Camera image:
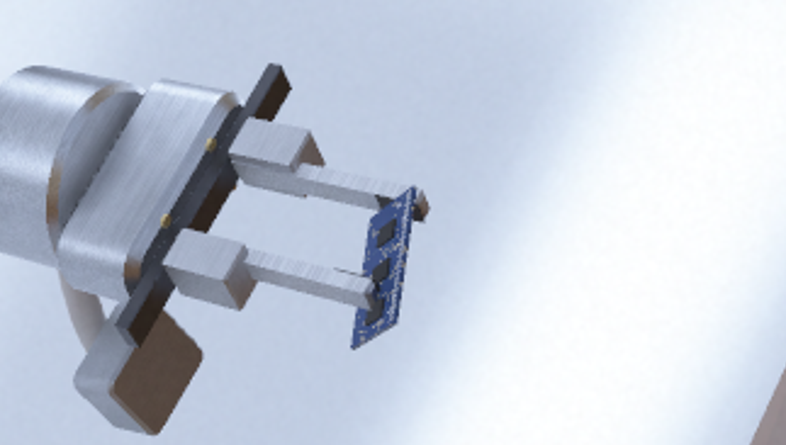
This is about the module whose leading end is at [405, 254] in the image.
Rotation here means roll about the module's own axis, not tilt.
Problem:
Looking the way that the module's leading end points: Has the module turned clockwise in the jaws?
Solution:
Yes
